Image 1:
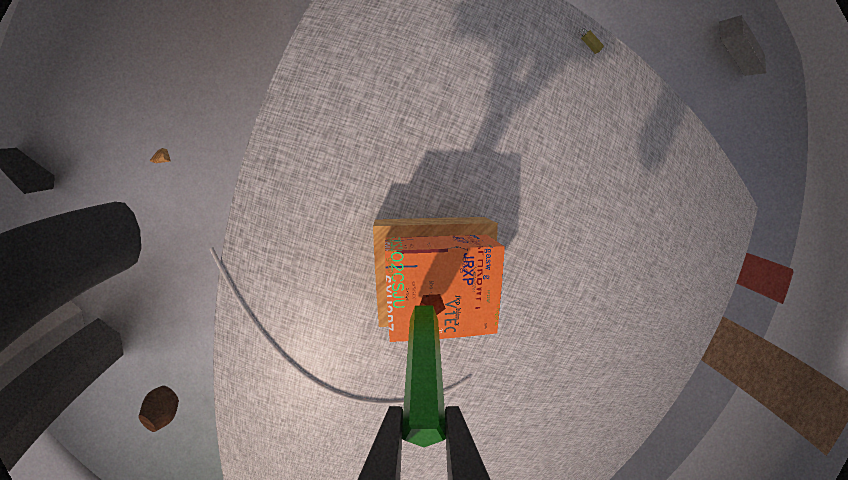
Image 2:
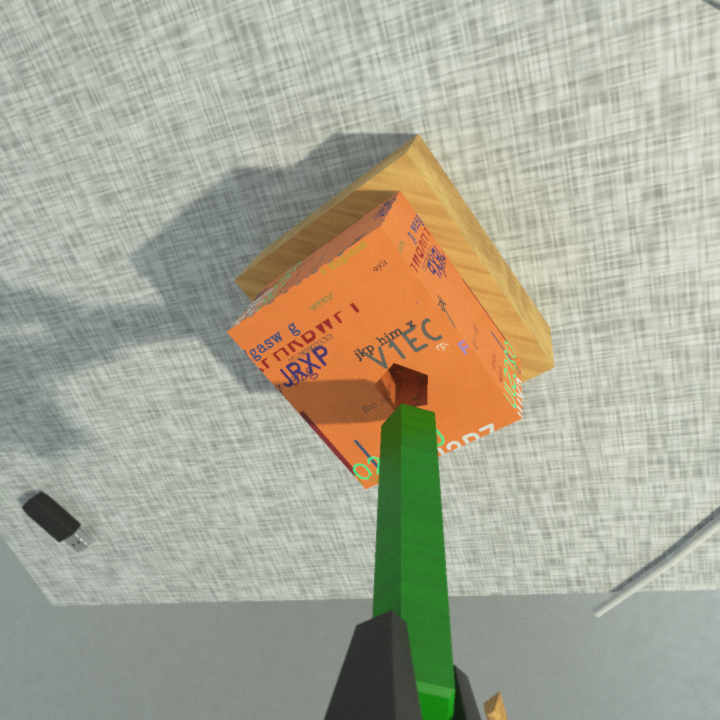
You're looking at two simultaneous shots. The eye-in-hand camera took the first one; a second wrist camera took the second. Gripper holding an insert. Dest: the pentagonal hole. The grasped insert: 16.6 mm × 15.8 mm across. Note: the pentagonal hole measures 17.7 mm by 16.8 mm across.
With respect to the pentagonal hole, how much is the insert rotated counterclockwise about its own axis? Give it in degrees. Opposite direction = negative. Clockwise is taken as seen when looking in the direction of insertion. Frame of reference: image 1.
0

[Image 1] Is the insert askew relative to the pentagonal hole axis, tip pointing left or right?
right

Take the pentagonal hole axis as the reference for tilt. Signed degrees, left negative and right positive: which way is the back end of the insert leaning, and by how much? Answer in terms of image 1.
-8°

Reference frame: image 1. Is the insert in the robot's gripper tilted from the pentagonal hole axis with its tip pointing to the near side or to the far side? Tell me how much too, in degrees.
near side, 4 degrees

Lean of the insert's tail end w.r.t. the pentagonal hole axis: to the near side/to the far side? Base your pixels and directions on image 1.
far side

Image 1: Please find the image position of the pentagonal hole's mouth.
(431, 305)

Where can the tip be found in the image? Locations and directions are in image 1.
(423, 314)

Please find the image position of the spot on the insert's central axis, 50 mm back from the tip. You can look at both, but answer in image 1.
(423, 374)

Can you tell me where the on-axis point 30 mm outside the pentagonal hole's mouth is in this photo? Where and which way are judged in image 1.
(439, 329)

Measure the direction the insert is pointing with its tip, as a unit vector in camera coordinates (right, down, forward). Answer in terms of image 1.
[0.00, -0.32, 0.95]

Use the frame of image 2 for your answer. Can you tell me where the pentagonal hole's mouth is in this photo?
(403, 388)

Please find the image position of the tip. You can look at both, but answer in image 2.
(410, 423)

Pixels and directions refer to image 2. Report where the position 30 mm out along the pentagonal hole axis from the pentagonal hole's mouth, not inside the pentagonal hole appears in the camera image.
(386, 448)

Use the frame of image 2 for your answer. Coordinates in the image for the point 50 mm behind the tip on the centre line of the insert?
(412, 559)

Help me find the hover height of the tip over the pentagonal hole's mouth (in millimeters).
11.2 mm

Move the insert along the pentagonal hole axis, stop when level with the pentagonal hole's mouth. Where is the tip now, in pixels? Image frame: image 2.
(415, 402)

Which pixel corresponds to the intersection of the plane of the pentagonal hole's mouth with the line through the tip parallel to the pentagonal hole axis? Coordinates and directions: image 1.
(421, 306)
